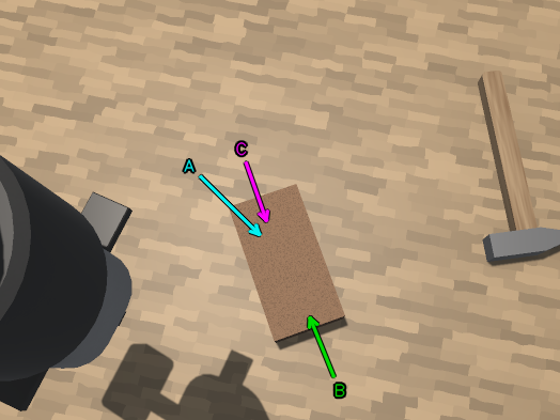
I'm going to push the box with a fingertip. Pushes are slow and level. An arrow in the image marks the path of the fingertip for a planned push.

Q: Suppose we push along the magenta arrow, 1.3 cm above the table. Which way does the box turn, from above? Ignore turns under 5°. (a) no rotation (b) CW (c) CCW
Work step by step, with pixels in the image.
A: The push goes from (246, 162) to (266, 220).
In the image, it goes mostly down.
The center of mass is at (286, 263).
The push's line passes through the center of mass.
Pushing down, through the center of mass, slides it with almost no turn.
Answer: a
